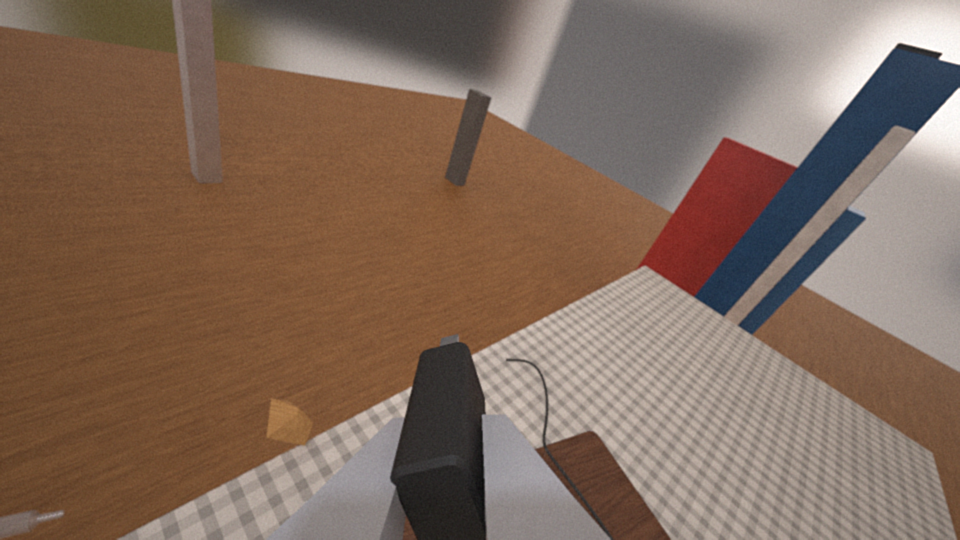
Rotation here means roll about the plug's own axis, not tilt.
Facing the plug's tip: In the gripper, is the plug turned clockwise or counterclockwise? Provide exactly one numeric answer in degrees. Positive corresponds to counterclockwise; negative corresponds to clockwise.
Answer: -13.8
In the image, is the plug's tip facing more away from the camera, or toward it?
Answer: away
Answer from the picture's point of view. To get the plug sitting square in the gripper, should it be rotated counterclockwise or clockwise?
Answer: clockwise
